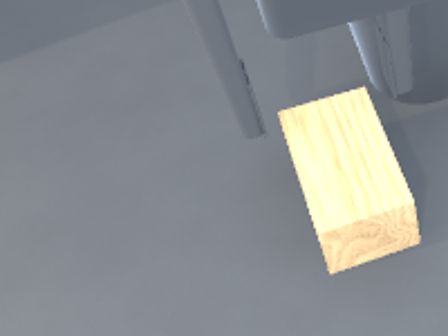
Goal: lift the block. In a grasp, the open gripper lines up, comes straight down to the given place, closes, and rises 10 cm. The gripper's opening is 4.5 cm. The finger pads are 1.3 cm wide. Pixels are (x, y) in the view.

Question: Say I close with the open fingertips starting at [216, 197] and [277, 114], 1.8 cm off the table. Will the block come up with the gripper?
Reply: No
